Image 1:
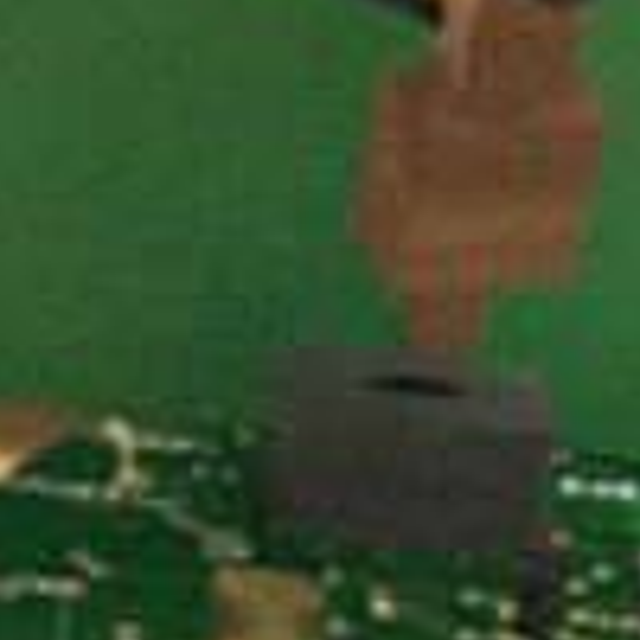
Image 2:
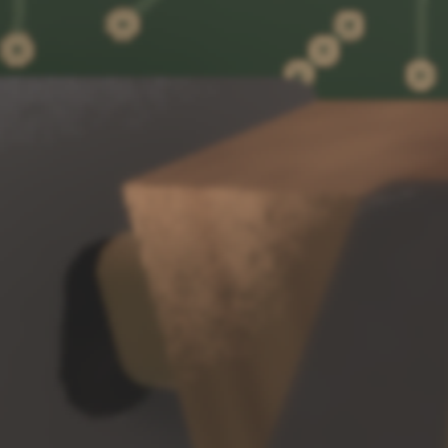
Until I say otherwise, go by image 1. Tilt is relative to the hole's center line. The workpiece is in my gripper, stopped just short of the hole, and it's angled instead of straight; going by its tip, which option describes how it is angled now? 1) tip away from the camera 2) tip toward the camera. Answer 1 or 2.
1
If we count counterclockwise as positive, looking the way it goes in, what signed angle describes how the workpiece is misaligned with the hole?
19°
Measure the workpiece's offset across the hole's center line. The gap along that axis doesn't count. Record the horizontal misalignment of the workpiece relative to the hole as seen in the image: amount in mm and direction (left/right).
1 mm right
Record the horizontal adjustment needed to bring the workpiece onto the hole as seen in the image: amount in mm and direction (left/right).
1 mm left
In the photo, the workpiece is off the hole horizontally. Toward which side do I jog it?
The left side
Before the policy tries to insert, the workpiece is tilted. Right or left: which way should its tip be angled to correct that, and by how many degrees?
Right, 3 degrees
